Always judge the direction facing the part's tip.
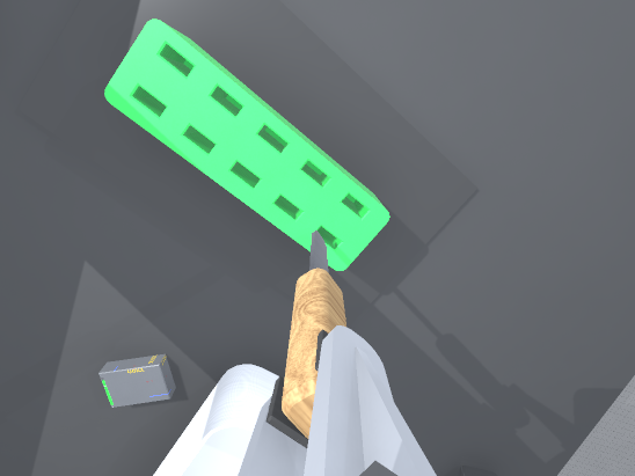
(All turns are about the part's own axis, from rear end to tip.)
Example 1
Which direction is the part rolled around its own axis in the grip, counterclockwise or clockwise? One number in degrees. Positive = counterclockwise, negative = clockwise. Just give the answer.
16.5
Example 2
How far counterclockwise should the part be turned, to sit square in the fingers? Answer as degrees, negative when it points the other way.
-16.5
